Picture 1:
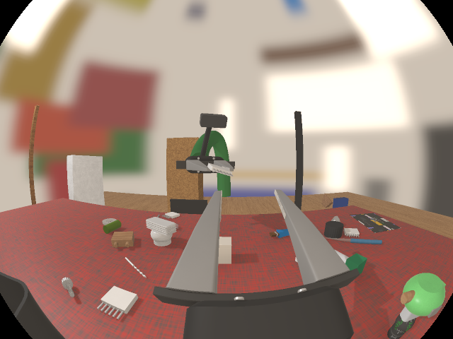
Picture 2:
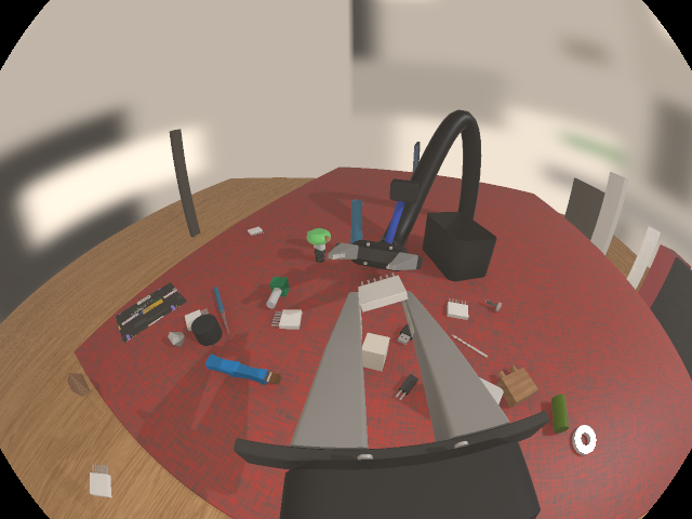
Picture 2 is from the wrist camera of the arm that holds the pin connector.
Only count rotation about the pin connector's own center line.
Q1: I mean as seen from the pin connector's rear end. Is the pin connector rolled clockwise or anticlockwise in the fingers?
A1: anticlockwise
